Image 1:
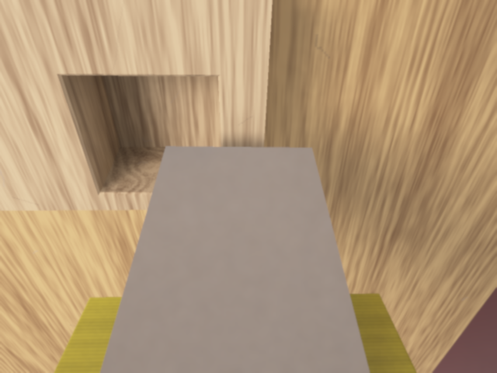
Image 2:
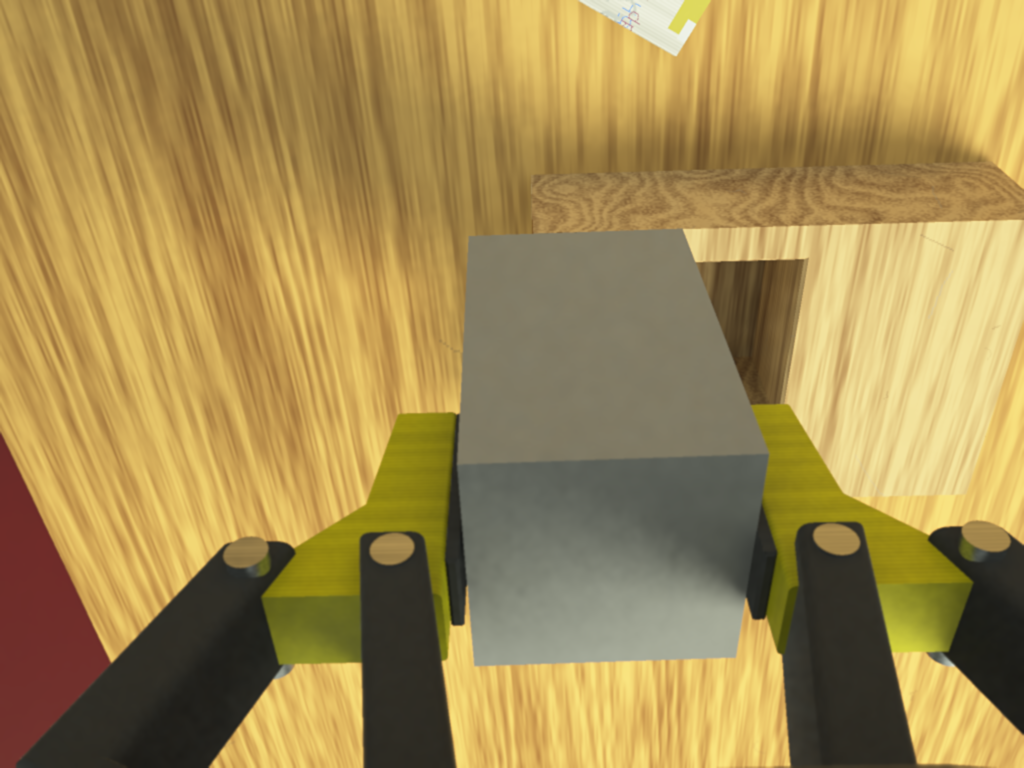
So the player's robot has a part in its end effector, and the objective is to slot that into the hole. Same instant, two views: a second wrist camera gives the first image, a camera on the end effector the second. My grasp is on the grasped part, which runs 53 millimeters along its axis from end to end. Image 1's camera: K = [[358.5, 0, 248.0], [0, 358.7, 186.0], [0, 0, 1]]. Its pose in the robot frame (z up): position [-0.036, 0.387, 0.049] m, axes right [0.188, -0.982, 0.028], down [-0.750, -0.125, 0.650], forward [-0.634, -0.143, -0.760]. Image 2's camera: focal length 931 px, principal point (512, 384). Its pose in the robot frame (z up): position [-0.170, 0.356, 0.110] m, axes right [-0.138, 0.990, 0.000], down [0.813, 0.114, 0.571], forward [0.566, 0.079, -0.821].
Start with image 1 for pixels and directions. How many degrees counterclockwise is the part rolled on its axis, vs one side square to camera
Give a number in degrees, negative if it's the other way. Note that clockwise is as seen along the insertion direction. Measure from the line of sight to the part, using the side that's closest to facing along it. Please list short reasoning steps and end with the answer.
Across its tip, its midline runs from (174, 200) to (303, 201)
Square to the camera, that would run from (174, 199) to (303, 201)
So it's rolled about 0°
Final answer: 0

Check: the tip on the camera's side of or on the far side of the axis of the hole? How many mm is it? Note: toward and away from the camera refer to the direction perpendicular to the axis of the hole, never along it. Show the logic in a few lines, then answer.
Image 1: tip at (239, 200), hole at (151, 142)
Image 2: tip at (574, 324), hole at (693, 349)
Let g be the gap along the axis, d the offset away from image 1's camera, and s the offset to the right in image 1
s ≈ 22.7 mm
In image 1 it looks 6.9 mm out along the axis: 0.58 g + 0.79 d - 0.17 s = 6.9
In image 2 it looks -9.1 mm out along the axis: 0.56 g - 0.73 d - 0.39 s = -9.1
Solving: g = 8.8 mm, d = 7.1 mm
Final answer: far side, 7.1 mm

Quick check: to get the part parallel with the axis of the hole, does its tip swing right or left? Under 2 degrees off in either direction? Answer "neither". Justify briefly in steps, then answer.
Tip at (239, 200)
30 mm back along its center line: (237, 312)
If it were straight, that would be at (240, 312)
The difference has a component of 2.7 px left
At about 5.41 px/mm, that's 2.7 / 5.41 = 0.5 mm
Its rear end leans asin(0.5 / 30) = 1° that way, so its tip points right
Final answer: neither
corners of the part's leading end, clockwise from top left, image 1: (165, 146), (312, 147), (296, 243), (180, 242)
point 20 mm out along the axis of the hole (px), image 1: (134, 198)
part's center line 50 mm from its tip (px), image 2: (606, 551)
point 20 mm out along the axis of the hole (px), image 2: (714, 419)
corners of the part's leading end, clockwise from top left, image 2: (468, 236), (682, 228), (668, 401), (479, 408)
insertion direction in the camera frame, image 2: [0.00, -0.57, 0.82]
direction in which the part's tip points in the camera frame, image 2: [-0.02, -0.57, 0.82]
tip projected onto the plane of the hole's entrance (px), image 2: (571, 296)
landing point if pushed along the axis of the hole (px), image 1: (238, 177)

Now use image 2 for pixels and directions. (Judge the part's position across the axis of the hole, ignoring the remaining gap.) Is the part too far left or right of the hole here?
left

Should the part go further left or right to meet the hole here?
right
